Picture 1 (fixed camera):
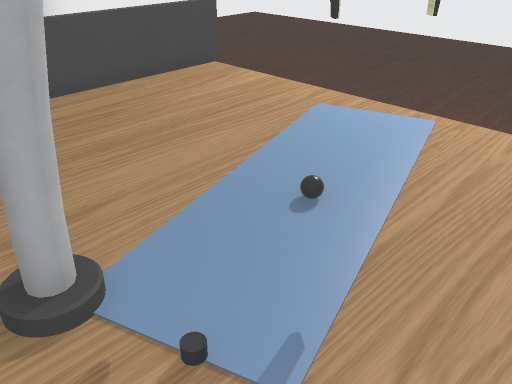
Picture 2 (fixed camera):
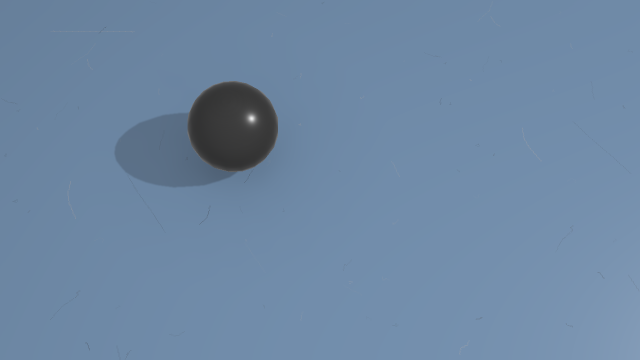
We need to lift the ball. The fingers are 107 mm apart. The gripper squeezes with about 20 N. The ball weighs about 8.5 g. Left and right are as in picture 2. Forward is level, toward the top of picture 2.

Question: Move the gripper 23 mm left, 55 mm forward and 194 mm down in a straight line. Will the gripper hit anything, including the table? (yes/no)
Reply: no
